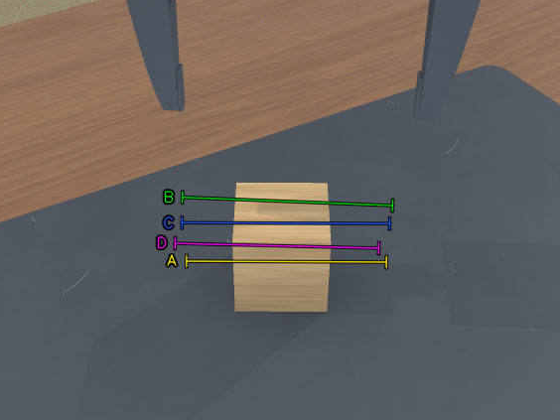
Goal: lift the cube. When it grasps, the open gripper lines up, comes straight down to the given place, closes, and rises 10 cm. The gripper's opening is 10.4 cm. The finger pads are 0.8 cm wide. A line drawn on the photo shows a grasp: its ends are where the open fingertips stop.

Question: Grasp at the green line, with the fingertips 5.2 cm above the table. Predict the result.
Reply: The fingers miss it, and close on air.
